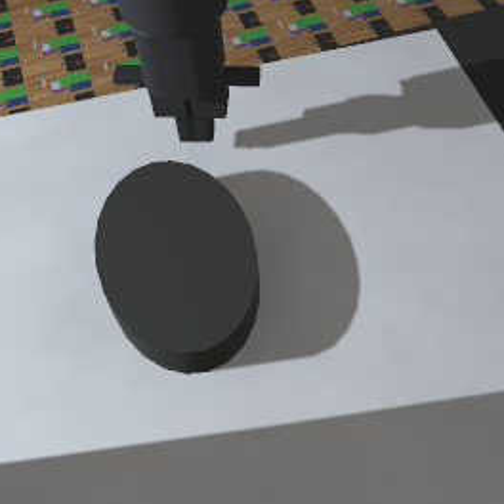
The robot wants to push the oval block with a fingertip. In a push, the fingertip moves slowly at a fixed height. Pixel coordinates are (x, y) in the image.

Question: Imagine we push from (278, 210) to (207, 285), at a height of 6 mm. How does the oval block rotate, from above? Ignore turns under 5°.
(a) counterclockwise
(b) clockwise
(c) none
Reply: b
